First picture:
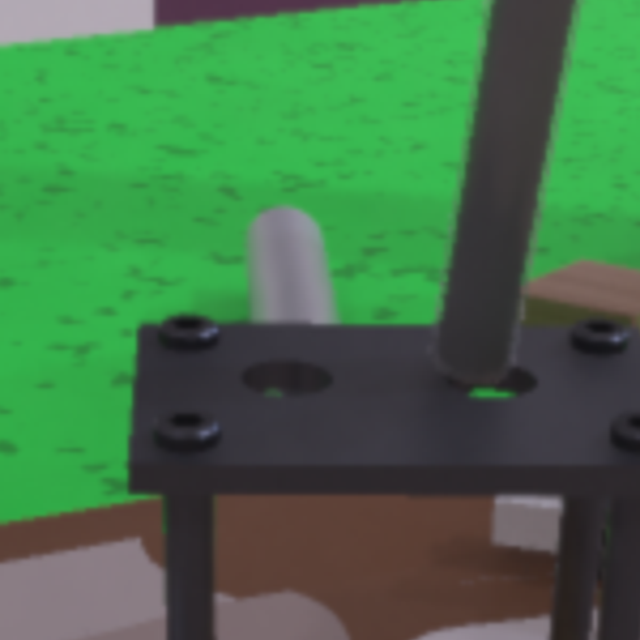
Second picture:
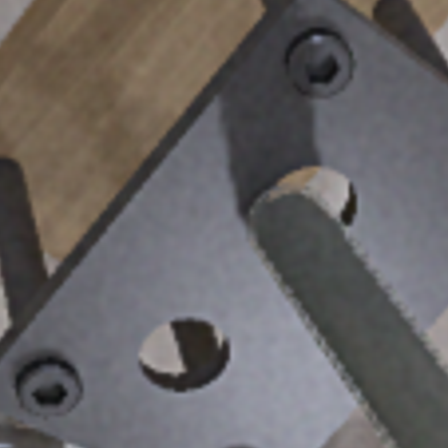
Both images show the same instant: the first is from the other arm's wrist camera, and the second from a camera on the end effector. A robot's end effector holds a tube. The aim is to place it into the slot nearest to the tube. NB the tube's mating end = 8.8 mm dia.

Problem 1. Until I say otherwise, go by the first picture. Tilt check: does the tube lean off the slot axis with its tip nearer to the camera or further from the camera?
further
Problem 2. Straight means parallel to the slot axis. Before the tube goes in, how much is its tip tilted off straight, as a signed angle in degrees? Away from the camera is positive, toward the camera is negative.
+7°
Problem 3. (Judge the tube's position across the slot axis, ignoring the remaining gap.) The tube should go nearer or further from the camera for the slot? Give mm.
Nearer, 1.7 mm.
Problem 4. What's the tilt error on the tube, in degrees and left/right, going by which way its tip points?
6° left
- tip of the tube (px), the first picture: [470, 364]
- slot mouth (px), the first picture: [492, 379]
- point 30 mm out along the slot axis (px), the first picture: [511, 86]
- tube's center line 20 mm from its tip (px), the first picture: [501, 185]
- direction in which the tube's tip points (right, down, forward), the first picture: [-0.14, 0.76, 0.63]
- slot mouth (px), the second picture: [311, 208]
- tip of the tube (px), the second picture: [285, 218]
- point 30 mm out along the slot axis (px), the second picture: [389, 382]
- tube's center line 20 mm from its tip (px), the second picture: [364, 329]
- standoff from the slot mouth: 0.8 mm
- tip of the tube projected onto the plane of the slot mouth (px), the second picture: [283, 214]
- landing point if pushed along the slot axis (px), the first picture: [469, 371]
